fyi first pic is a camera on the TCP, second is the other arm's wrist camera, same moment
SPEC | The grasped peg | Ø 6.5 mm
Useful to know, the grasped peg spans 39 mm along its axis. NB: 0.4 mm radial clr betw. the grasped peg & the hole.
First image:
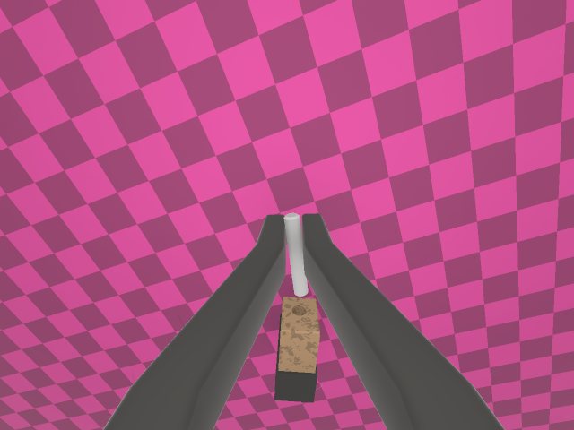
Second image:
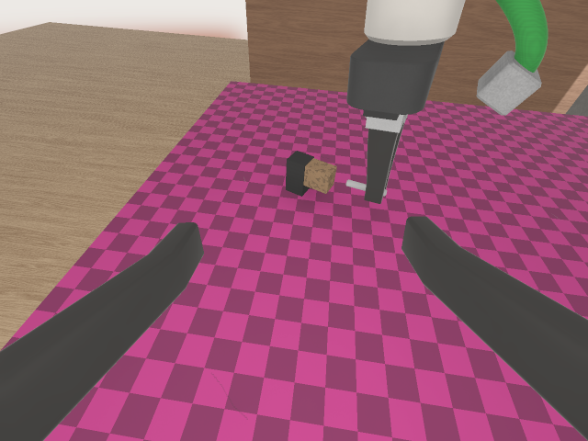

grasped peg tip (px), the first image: (301, 293)
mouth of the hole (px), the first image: (299, 310)
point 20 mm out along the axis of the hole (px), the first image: (301, 278)
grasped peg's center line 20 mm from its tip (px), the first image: (296, 255)
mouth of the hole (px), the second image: (331, 181)
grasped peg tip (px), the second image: (346, 182)
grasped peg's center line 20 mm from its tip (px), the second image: (366, 187)
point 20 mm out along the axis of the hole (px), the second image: (350, 188)
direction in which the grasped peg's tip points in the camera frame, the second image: [-0.94, -0.29, 0.19]
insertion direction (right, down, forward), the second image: [-0.86, -0.39, 0.32]
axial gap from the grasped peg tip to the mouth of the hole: 15.2 mm
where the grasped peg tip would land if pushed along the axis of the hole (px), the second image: (332, 177)
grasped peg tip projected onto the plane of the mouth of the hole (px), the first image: (299, 318)
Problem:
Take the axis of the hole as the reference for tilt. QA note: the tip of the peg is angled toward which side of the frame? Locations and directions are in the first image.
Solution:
Right
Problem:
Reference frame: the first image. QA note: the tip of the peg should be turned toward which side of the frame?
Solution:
Left
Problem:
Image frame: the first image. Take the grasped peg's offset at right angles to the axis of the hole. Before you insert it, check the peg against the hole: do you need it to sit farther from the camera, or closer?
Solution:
Farther
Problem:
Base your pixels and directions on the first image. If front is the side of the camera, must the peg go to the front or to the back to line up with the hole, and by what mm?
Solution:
To the back, 5.1 mm.
